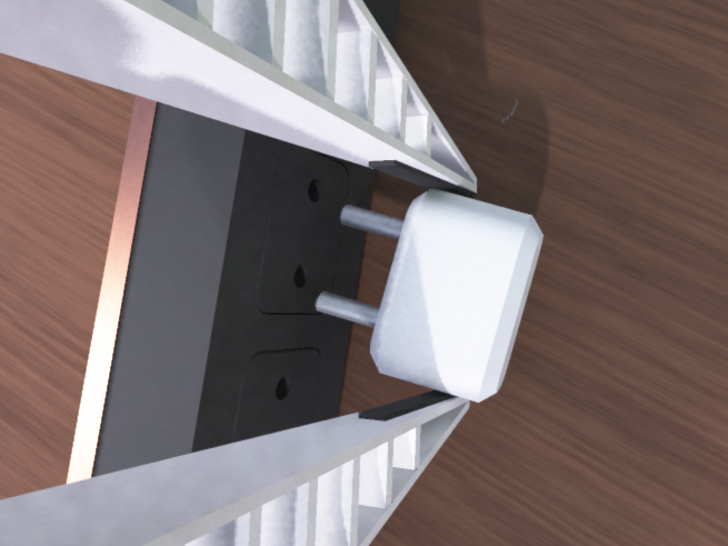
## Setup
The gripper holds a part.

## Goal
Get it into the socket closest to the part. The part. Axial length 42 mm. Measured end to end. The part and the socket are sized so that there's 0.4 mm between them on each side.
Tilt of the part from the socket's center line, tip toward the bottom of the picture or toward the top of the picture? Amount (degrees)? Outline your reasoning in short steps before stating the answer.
Tip at (331, 257)
30 mm back along its center line: (466, 296)
If it were straight, that would be at (465, 275)
The difference has a component of 21.2 px toward the bottom of the picture
At about 4.91 px/mm, that's 21.2 / 4.91 = 4.3 mm
Its tail end leans asin(4.3 / 30) = 8° that way, so its tip points toward the top of the picture
Answer: 8 degrees up
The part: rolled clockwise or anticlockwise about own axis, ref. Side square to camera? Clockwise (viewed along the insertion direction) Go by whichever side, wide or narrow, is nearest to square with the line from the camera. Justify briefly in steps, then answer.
Across its tip, its midline runs from (316, 310) to (345, 204)
Square to the camera, that would run from (314, 310) to (347, 204)
So it's rolled about 4° anticlockwise
Answer: anticlockwise
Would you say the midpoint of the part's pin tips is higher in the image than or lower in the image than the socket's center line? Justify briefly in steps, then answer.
Tip at (331, 257), socket at (308, 233)
Gap along the axis ≈ 8.0 mm
Pushed straight in, it lands at (297, 252)
Its miss has a component of 20.6 px toward the bottom of the picture
Scale that way ≈ 4.62 px/mm
Offset = 20.6 / 4.62 = 4.5 mm
Answer: lower
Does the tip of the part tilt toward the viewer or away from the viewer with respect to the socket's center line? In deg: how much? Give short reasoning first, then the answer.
If it were straight, the part would be seen about 60° from end-on
It's seen about 69° from end-on
Its tail end leans 69 - 60 = 9° away from the viewer, so its tip points toward the viewer
Answer: 9 degrees toward
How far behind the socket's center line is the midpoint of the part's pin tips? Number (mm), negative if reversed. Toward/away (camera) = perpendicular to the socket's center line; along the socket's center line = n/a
-3.0
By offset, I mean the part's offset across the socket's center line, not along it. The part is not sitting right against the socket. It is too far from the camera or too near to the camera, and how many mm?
Too near to the camera, by 3.0 mm.
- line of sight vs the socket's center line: 57 degrees
